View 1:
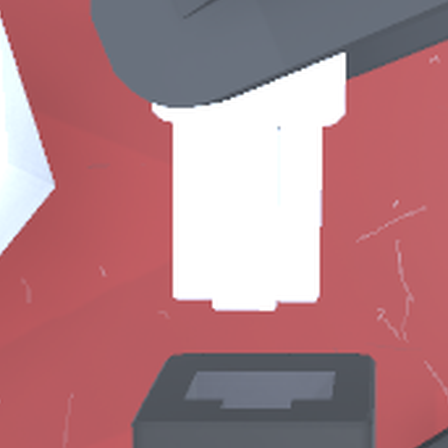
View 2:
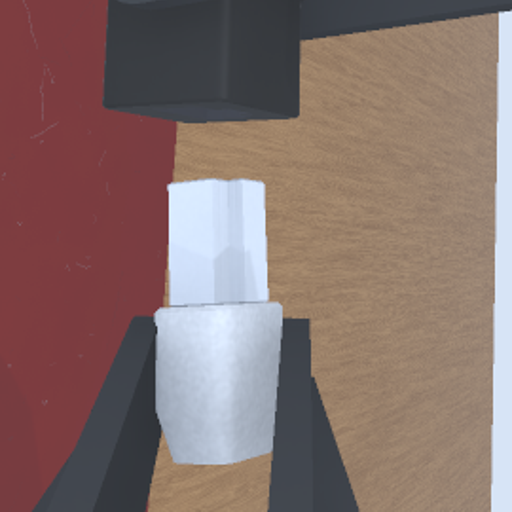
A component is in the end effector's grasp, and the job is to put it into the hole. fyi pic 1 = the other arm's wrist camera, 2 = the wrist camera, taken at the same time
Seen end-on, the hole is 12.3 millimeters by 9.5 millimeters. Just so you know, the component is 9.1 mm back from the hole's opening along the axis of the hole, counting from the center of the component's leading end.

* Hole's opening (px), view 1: (261, 385)
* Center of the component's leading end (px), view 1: (248, 287)
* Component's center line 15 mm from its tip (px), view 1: (250, 110)
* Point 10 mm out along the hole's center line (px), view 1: (260, 271)
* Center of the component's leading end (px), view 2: (217, 184)
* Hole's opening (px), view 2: (203, 113)
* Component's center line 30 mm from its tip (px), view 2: (223, 433)
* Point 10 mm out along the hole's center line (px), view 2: (201, 191)
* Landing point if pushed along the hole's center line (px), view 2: (219, 113)
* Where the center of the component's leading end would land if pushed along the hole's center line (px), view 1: (250, 392)
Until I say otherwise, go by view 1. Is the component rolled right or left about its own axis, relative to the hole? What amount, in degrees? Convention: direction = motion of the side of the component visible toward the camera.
Right, 1.9°
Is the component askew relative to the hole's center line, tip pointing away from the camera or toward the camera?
Away
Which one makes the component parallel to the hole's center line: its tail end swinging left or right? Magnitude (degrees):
Left, 1.6°
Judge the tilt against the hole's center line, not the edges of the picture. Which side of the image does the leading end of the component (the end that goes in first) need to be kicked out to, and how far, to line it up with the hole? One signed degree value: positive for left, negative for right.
-1.6°
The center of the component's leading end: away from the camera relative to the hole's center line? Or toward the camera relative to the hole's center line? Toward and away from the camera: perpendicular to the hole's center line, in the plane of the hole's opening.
Toward
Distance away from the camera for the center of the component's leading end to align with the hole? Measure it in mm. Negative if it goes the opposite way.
2
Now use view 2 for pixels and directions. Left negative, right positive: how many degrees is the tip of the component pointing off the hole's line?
-3.1°
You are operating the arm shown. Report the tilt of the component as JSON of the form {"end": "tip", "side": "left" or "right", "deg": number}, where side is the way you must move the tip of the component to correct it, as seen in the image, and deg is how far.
{"end": "tip", "side": "right", "deg": 3.1}
